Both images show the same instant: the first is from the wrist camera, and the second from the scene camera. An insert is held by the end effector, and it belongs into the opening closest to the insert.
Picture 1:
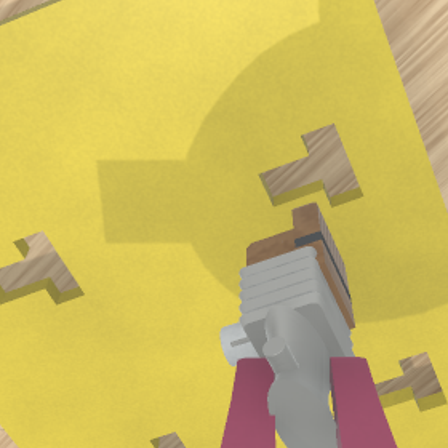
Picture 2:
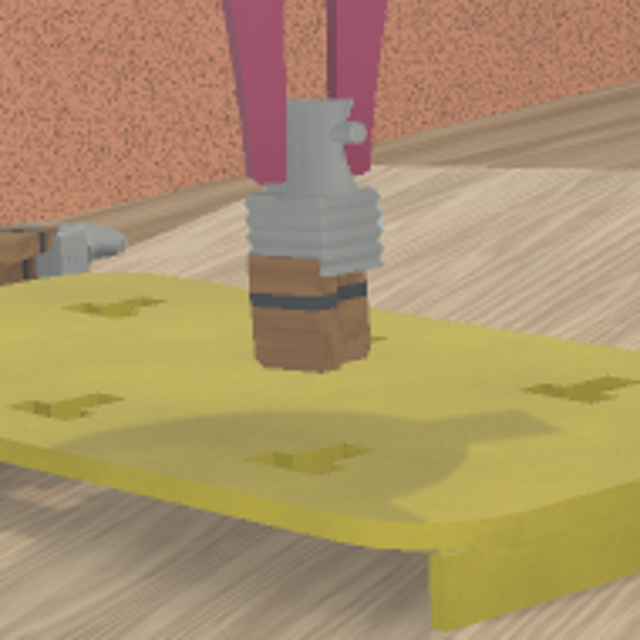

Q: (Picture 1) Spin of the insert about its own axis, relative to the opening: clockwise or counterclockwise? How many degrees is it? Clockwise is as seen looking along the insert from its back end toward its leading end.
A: Clockwise, 0.2 deg

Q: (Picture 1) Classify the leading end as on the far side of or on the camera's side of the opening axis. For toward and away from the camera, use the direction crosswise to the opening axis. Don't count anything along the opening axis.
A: Far side

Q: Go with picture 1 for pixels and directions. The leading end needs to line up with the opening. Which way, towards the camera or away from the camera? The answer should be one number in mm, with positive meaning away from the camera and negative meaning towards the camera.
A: -6.2

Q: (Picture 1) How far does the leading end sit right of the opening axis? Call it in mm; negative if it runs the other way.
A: -4.5

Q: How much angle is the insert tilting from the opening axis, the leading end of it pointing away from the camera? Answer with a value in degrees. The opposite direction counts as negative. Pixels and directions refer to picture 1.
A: -3.8

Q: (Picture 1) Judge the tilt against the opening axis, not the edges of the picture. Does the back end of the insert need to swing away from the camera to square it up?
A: No

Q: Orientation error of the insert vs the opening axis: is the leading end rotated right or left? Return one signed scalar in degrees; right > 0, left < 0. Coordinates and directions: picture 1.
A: -0.2

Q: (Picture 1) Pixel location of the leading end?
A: [291, 242]

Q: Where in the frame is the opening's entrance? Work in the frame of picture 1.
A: [307, 176]

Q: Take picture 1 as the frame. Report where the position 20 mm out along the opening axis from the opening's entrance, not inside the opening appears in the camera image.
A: [314, 229]

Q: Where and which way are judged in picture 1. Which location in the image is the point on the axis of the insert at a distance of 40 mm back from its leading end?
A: [304, 406]

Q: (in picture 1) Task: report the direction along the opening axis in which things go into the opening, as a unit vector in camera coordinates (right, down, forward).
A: [-0.04, -0.47, 0.88]

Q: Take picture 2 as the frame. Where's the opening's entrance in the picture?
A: [320, 456]

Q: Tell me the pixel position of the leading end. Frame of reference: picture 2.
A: [323, 363]

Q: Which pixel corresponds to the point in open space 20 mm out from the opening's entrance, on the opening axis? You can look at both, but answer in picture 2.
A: [315, 338]

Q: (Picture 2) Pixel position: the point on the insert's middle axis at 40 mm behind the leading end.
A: [306, 125]

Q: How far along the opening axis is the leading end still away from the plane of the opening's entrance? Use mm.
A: 14.1 mm

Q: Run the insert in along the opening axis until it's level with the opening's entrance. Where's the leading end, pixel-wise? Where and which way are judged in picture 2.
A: [327, 446]

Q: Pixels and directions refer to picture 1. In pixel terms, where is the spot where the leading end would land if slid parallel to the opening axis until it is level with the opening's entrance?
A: [288, 203]

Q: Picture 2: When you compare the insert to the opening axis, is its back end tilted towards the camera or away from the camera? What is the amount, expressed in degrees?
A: Away, 3.3 deg

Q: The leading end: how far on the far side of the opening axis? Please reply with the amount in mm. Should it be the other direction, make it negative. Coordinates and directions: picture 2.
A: 7.6
